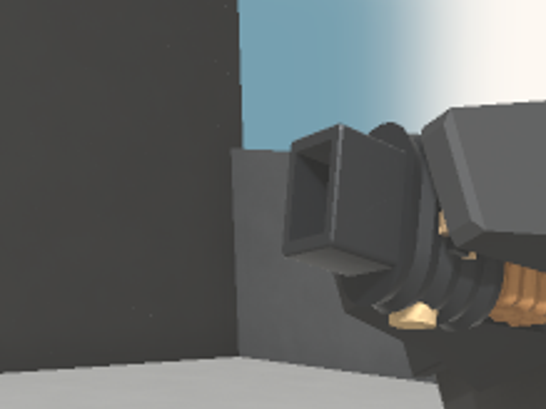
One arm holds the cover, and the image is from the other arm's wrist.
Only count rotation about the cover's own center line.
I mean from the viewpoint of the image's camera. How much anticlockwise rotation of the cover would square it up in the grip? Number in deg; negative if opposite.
18
